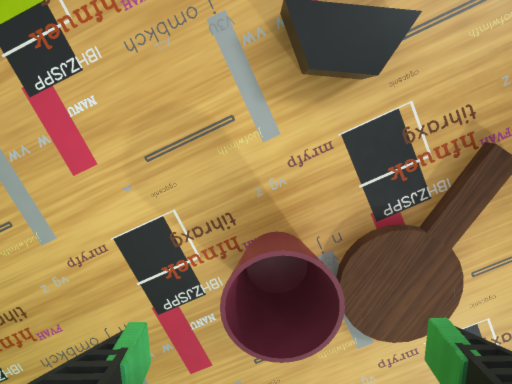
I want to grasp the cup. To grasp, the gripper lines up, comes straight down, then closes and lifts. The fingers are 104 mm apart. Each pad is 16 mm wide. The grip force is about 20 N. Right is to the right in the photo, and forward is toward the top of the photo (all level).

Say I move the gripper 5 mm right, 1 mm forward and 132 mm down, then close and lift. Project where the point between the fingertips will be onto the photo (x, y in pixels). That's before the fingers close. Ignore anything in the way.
[279, 225]

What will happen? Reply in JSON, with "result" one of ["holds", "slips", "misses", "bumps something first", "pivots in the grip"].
{"result": "slips"}

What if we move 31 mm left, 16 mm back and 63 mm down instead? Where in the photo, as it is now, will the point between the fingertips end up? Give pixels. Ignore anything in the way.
[222, 293]
